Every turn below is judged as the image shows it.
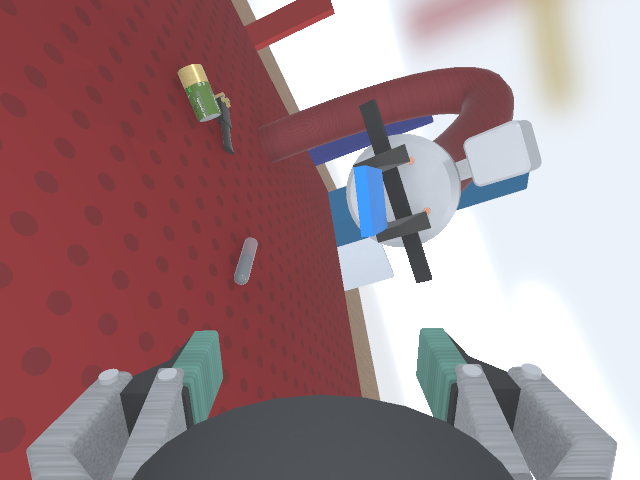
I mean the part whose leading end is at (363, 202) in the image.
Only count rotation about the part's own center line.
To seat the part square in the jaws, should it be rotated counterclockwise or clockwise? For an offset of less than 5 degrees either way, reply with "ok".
counterclockwise
